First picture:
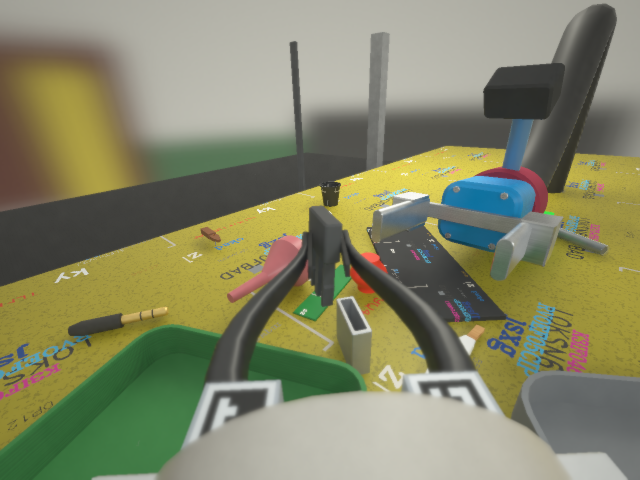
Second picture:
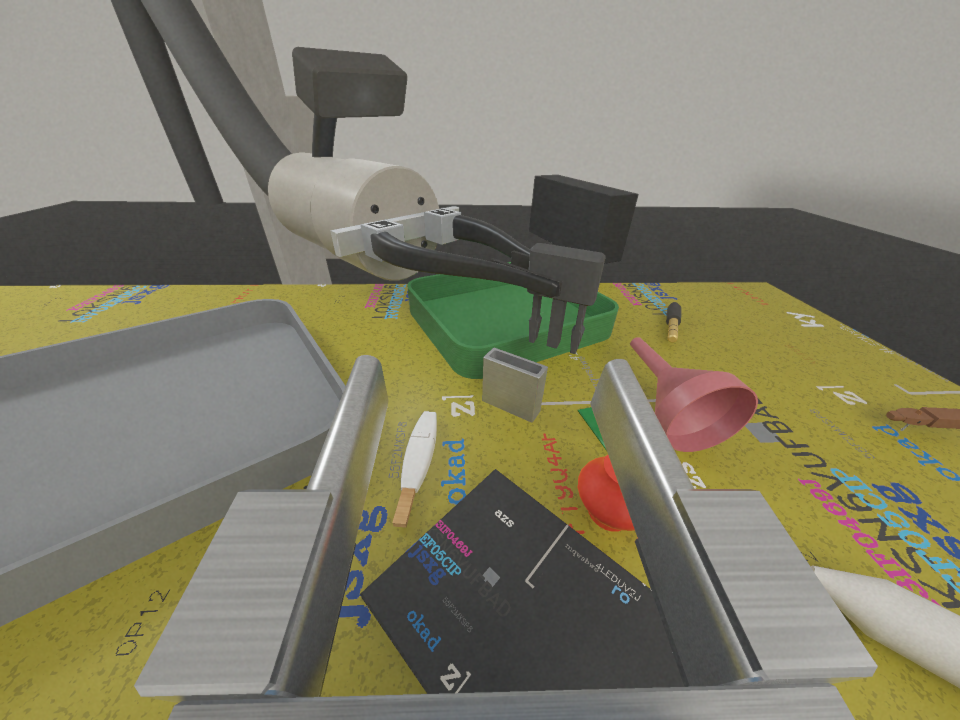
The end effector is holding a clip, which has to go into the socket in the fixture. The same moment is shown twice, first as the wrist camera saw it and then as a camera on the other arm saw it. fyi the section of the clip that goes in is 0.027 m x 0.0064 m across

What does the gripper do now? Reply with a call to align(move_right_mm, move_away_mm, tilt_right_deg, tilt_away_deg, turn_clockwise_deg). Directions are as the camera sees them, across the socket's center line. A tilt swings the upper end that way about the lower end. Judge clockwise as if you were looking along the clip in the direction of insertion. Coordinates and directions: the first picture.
align(18.2, -9.1, -4, -1, 5)

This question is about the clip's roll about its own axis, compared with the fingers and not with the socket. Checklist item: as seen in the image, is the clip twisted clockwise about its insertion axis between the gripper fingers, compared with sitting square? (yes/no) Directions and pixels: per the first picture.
No

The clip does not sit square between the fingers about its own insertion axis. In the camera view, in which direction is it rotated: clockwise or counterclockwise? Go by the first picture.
Counterclockwise
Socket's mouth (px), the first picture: (352, 313)
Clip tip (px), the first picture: (320, 293)
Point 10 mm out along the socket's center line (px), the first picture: (353, 299)
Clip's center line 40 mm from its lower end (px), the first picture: (324, 230)
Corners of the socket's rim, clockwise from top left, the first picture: (339, 300), (351, 298), (367, 329), (354, 331)
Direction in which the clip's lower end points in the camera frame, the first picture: [-0.04, 0.91, 0.41]
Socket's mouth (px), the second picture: (515, 361)
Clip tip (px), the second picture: (553, 344)
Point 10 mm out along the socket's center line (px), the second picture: (516, 345)
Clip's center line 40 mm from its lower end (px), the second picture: (564, 271)
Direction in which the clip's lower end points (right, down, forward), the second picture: [0.02, 0.77, 0.63]
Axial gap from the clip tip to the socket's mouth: 7.0 mm
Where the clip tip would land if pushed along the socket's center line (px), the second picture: (551, 355)
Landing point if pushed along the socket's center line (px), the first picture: (321, 303)

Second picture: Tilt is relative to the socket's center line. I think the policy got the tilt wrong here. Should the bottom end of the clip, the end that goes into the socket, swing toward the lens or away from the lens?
toward

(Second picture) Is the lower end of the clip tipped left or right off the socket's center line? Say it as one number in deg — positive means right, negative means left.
1
